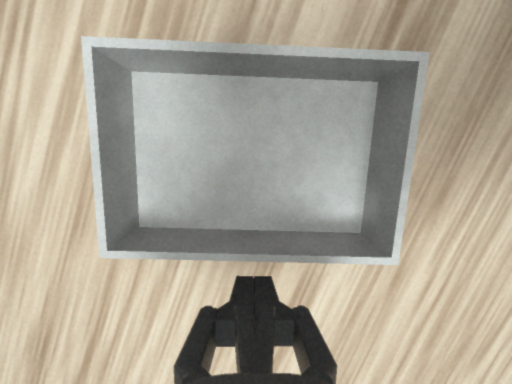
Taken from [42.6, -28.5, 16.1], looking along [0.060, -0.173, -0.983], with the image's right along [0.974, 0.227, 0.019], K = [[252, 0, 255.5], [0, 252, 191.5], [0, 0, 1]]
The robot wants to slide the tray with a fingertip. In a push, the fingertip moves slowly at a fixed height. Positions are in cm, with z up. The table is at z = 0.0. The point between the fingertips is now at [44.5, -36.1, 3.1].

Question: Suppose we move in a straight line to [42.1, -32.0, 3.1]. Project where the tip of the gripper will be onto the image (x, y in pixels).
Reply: [226, 209]

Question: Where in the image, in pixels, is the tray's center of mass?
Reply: [253, 158]

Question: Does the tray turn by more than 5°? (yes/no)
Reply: yes
